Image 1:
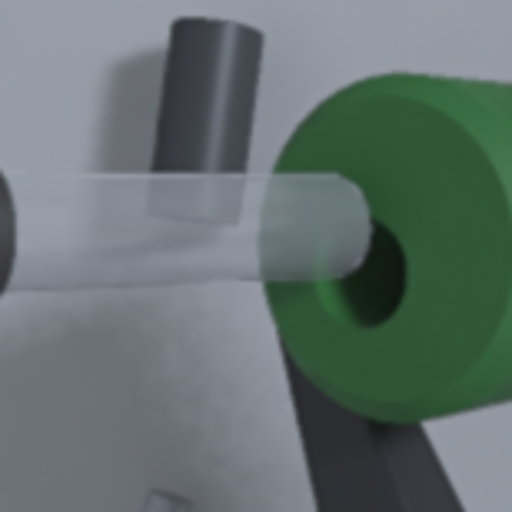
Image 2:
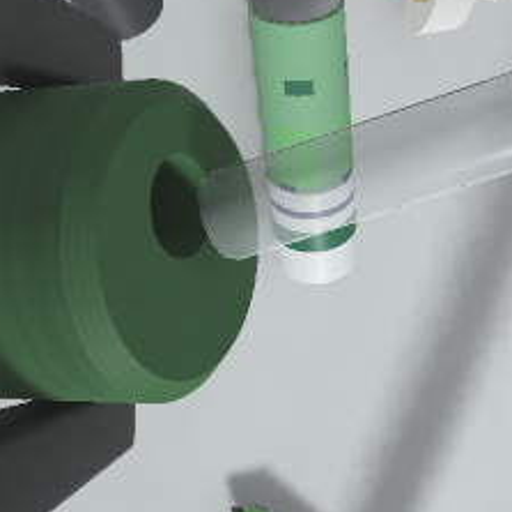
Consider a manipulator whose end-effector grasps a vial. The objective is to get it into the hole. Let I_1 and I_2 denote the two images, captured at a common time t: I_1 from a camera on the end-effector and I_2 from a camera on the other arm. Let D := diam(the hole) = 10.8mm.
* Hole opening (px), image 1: (360, 272)
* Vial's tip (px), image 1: (342, 226)
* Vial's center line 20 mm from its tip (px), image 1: (155, 230)
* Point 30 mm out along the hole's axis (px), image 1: (145, 291)
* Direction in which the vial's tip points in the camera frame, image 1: [0.74, 0.00, 0.67]
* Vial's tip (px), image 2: (218, 218)
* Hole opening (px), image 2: (181, 206)
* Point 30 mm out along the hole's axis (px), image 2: (456, 196)
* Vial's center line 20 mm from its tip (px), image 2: (394, 160)
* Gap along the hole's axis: 1.5 mm
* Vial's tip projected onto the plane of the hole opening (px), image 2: (205, 218)
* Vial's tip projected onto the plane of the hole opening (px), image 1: (351, 226)
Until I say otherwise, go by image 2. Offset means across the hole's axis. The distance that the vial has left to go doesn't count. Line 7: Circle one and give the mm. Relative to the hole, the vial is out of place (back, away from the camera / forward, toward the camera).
Back, away from the camera, 4.3 mm
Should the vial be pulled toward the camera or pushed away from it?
pulled
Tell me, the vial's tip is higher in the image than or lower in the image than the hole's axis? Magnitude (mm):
1.4 mm lower
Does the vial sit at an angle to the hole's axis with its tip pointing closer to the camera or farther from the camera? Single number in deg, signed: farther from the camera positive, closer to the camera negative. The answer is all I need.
-10
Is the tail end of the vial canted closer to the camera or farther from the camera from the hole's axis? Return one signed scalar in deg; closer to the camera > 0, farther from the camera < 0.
-10
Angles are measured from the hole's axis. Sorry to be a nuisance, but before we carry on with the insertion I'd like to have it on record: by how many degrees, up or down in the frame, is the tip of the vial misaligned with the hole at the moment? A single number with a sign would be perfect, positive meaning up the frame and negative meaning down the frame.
-16°
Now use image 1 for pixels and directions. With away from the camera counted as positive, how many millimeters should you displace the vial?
-0.7 mm
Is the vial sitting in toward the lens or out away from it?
out
